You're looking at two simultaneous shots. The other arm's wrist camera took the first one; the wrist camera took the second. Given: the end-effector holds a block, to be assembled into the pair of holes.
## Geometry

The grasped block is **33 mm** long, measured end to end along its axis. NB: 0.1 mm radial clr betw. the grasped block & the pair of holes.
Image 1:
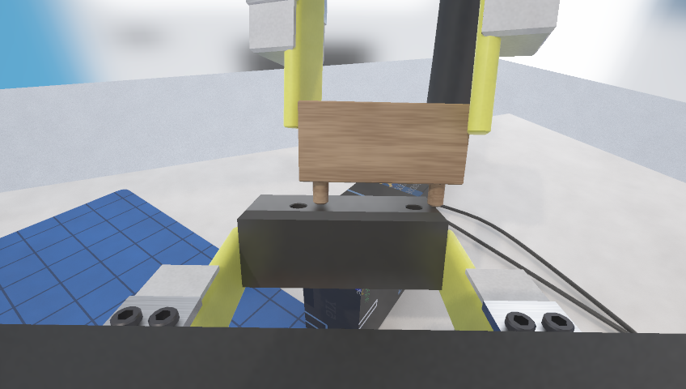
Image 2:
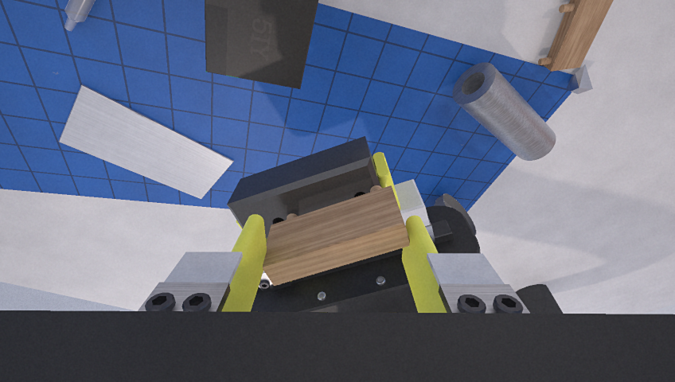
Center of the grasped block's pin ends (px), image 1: (377, 204)
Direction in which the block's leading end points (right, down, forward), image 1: [-0.02, 0.96, 0.27]
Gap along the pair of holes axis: 0.6 mm
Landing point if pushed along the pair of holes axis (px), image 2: (333, 203)
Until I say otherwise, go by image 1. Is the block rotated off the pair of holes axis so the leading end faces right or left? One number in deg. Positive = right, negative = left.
-1
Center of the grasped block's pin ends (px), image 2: (333, 204)
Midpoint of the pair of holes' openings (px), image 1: (356, 206)
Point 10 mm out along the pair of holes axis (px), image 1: (356, 177)
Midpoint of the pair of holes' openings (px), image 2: (318, 210)
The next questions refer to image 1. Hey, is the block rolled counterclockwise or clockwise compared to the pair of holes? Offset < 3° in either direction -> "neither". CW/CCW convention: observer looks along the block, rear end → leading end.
neither
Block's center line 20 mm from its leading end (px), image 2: (334, 233)
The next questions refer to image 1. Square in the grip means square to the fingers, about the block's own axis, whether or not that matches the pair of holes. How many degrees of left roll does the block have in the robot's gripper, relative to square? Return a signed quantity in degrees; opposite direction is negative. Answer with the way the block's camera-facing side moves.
-21
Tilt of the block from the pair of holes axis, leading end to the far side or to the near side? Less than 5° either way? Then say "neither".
neither
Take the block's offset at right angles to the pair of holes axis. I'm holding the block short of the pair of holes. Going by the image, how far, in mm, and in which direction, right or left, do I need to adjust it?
7.2 mm, left
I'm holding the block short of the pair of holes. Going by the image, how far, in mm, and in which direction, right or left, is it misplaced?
7.2 mm, right
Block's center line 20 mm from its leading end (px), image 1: (381, 144)
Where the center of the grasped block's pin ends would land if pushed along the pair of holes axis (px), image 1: (377, 205)
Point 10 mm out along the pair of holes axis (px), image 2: (317, 224)
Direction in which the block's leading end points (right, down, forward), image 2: [-0.02, -0.51, 0.86]
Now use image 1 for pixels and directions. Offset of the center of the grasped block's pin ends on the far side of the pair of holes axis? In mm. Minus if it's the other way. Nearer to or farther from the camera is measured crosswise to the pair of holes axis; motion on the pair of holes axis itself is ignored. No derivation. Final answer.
+1.8
